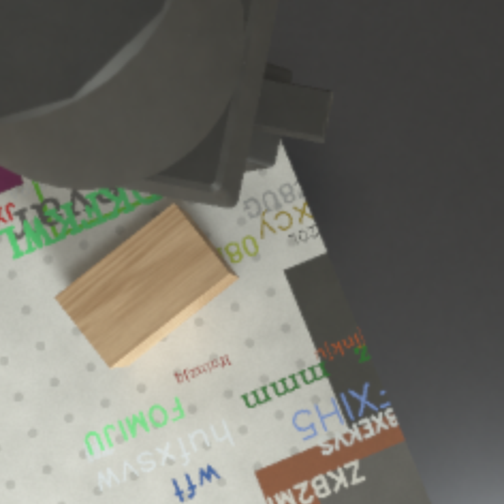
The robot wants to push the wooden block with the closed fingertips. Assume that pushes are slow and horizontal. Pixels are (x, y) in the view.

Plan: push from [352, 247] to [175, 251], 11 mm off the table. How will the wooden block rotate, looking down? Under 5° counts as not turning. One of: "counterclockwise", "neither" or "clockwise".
counterclockwise
